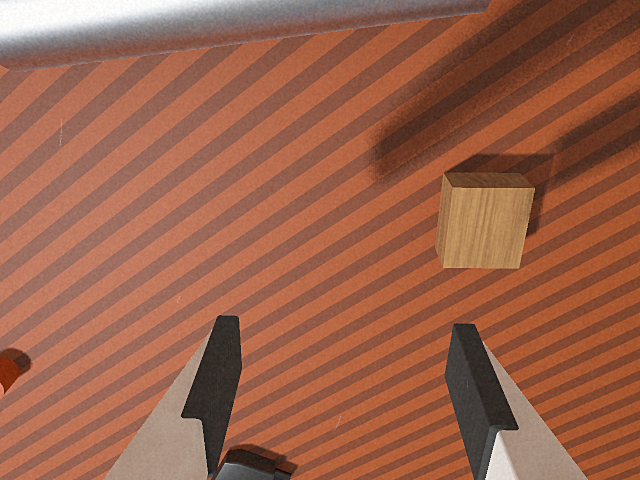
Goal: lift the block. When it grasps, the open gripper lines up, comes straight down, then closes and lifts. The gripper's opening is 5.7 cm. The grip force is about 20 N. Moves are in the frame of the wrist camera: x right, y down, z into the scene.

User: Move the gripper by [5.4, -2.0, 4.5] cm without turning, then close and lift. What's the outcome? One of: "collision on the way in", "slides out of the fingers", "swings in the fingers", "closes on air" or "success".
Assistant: closes on air
